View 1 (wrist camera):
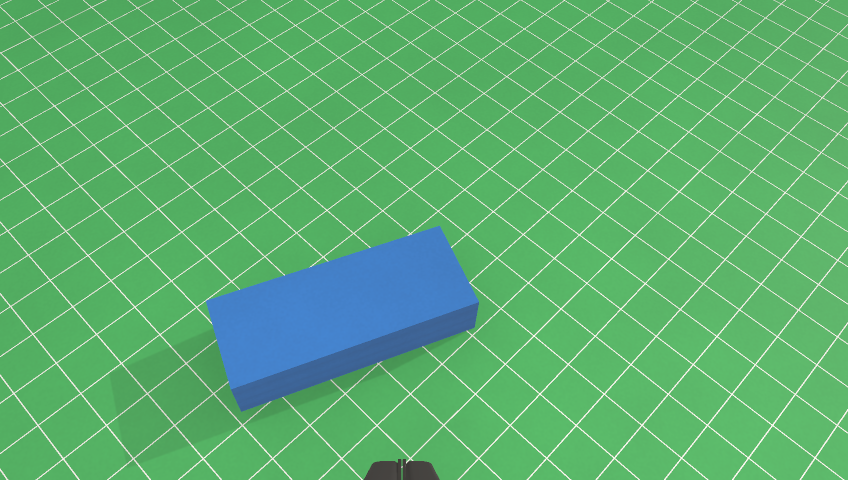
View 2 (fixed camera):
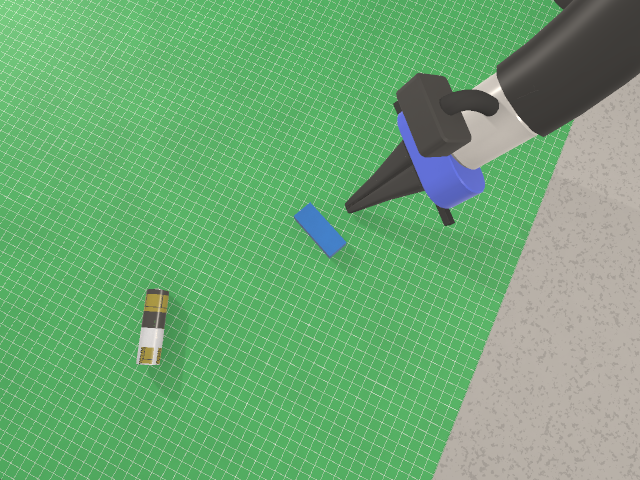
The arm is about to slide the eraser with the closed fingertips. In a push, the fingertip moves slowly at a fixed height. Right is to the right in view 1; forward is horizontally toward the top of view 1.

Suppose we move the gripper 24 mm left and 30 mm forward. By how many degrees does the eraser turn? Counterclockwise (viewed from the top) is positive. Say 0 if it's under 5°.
-24

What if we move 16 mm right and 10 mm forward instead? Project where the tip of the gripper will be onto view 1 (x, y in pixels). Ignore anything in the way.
(478, 424)
